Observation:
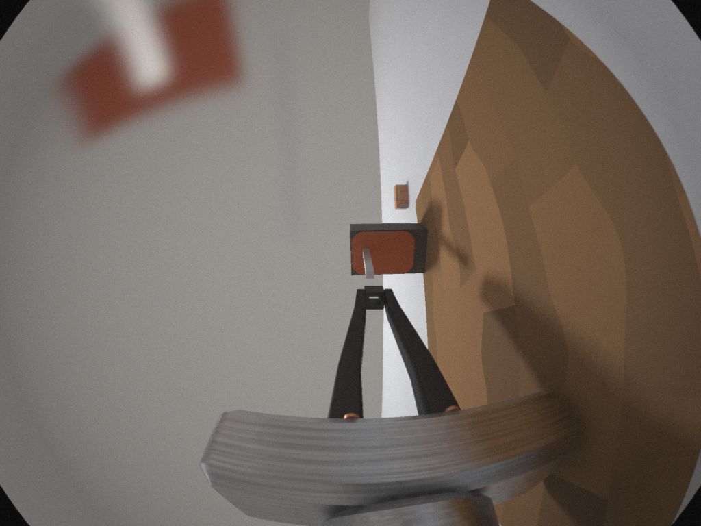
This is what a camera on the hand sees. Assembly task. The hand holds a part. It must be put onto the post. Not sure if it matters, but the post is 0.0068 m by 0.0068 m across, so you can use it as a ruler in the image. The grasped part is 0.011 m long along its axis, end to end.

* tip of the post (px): [370, 275]
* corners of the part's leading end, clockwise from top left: [364, 285], [383, 285], [382, 301], [363, 302]
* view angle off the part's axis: 29°
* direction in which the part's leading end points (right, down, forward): [0.00, -0.37, 0.93]
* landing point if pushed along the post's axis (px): [370, 278]
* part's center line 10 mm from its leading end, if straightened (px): [374, 300]
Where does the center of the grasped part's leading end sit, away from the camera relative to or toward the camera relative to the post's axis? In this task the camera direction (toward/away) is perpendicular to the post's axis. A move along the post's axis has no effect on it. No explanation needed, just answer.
away
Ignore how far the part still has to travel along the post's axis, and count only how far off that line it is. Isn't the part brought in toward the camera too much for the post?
No
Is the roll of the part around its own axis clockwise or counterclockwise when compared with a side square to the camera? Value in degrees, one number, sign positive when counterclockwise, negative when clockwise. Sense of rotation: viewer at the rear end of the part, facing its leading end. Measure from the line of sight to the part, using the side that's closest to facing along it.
-10
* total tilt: 0°
